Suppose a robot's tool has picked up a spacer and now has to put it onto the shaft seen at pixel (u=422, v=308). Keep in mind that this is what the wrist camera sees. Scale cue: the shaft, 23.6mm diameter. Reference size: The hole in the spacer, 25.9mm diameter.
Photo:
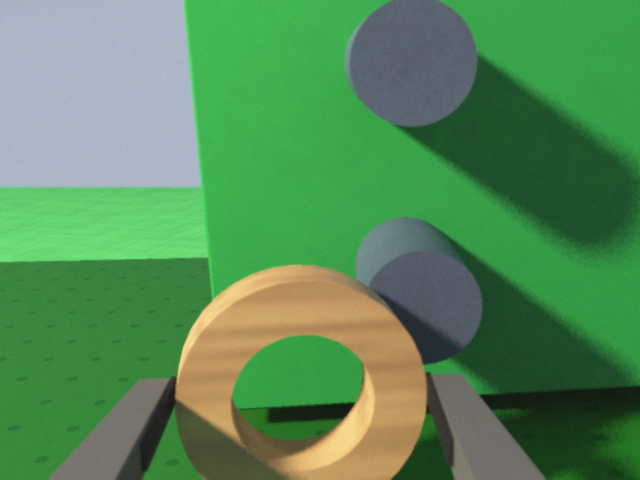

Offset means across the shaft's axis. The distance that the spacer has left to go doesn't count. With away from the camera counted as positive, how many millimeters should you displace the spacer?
-8.4 mm
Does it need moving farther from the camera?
No.
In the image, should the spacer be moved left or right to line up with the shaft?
Right
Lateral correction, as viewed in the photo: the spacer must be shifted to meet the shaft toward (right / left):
Right
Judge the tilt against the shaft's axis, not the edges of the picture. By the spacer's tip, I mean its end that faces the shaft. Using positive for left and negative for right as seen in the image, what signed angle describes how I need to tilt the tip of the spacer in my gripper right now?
-7.2°
